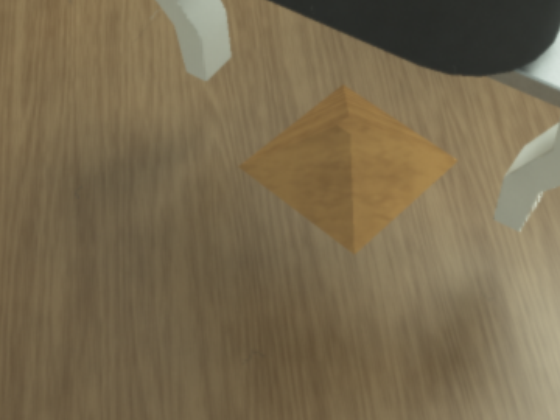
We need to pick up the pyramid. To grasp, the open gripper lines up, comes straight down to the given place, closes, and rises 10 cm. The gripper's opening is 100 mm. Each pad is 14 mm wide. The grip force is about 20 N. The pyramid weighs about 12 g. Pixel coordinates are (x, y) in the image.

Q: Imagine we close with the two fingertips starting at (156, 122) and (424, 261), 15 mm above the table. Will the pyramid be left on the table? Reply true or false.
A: true
